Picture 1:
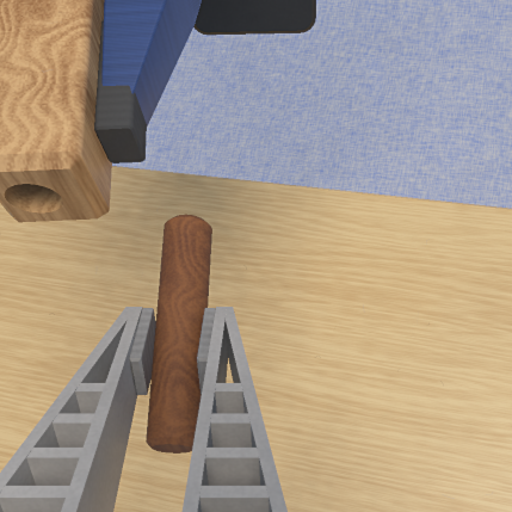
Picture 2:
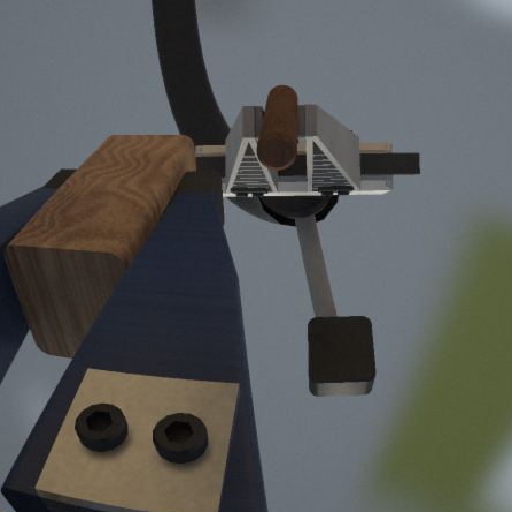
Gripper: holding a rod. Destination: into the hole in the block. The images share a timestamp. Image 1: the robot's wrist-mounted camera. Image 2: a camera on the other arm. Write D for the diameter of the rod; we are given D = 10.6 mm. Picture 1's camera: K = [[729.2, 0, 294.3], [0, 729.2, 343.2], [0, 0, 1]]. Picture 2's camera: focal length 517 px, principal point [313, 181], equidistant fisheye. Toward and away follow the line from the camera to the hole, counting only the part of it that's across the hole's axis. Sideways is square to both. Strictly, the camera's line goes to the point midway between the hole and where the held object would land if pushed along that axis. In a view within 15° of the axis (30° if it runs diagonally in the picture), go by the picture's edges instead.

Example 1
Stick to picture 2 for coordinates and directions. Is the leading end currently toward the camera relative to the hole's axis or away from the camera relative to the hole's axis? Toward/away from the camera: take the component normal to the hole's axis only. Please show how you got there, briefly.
Picture 2: leading end at [276, 152], hole at [148, 176]
Picture 1: leading end at [188, 224], hole at [34, 198]
Let g be the gap along the axis, d the offset away from picture 2's camera, and s the offset to the right in picture 2
s ≈ 27.4 mm
In picture 2 it looks 23.5 mm out along the axis: 0.52 g - 0.84 d + 0.16 s = 23.5
In picture 1 it looks 0.4 mm out along the axis: 0.87 g - 0.32 d - 0.38 s = 0.4
Solving: g = 5.3 mm, d = -19.5 mm
Final answer: toward
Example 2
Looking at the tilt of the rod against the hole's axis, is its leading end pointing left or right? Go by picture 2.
right
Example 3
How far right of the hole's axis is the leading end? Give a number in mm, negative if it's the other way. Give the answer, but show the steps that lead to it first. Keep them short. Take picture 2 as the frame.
Leading end at [276, 152], hole at [148, 176]
Gap along the axis ≈ 5.2 mm
Pushed straight in, it lands at [274, 161]
Its miss has a component of 108.0 px right
Scale that way ≈ 3.94 px/mm
Offset = 108.0 / 3.94 = 27.4 mm
Final answer: 27.4
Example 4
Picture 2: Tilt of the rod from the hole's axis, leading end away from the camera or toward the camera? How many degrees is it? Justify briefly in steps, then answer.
Leading end at [276, 152]
50 mm back along its center line: [282, 99]
If it were straight, that would be at [289, 96]
The difference has a component of 5.4 px away from the camera
At about 2.77 px/mm, that's 5.4 / 2.77 = 1.9 mm
Its tail end leans asin(1.9 / 50) = 2° that way, so its leading end points toward the camera
Final answer: toward, 2 degrees
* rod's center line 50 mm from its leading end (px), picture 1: [172, 445]
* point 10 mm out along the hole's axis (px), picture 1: [30, 239]
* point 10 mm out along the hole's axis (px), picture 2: [159, 160]
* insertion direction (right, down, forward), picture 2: [-0.02, 0.44, -0.90]
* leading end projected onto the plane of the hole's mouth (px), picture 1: [188, 203]
